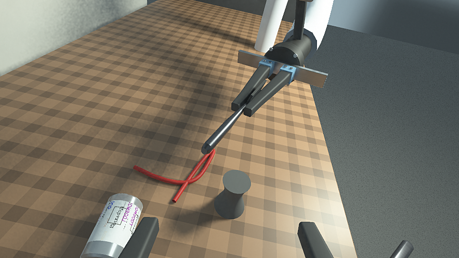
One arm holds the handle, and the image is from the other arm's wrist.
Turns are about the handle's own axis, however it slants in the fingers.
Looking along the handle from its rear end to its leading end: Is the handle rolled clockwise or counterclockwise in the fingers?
Counterclockwise
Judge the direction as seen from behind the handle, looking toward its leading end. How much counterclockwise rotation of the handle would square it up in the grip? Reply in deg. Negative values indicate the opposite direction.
-20
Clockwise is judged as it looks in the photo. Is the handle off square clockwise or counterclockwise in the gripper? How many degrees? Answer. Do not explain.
Clockwise, 20°
